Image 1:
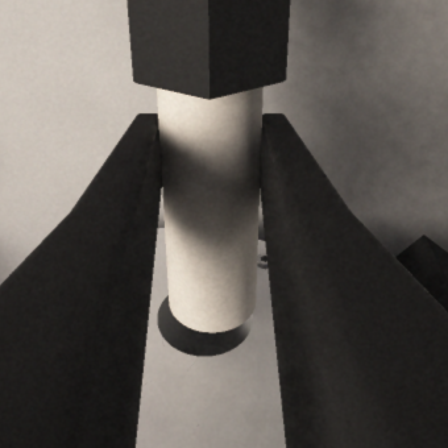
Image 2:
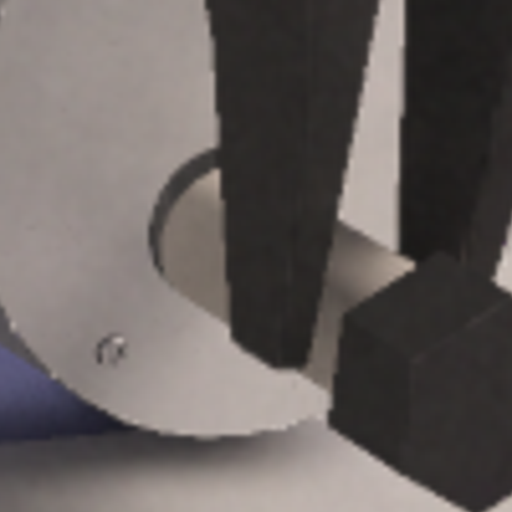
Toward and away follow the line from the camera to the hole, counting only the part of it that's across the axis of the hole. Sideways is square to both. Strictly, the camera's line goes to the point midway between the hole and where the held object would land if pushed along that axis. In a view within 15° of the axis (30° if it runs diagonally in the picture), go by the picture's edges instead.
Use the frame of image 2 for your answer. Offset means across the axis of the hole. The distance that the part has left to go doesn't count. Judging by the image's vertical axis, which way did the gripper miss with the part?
Down

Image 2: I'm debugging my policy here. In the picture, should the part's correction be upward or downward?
Upward

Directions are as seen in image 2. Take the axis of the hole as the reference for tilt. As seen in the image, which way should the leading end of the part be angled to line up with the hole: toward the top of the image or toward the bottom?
bottom

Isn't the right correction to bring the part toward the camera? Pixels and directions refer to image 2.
No

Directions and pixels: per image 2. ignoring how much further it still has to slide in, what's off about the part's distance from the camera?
it's too close
